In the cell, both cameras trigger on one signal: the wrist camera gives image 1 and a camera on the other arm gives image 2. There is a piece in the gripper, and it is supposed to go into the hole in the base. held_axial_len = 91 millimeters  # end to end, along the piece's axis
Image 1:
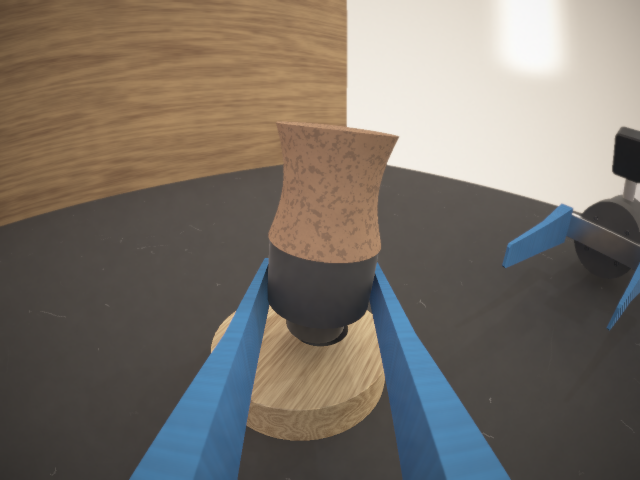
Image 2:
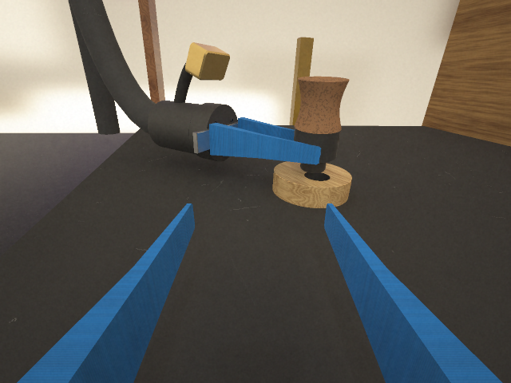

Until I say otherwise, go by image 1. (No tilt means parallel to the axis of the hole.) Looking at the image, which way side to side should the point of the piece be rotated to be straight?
Right

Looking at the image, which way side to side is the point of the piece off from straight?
Left

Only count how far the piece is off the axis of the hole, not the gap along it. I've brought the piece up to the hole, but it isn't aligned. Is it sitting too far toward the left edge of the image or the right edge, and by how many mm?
The left edge, 3.0 mm

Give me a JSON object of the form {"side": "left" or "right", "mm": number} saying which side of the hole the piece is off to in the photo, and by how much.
{"side": "left", "mm": 3.0}

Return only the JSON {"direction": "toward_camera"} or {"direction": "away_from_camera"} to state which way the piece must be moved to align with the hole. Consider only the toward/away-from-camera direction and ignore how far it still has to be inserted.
{"direction": "away_from_camera"}

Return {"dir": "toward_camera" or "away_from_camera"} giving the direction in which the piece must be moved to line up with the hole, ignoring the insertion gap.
{"dir": "away_from_camera"}

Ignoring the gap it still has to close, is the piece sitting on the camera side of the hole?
Yes
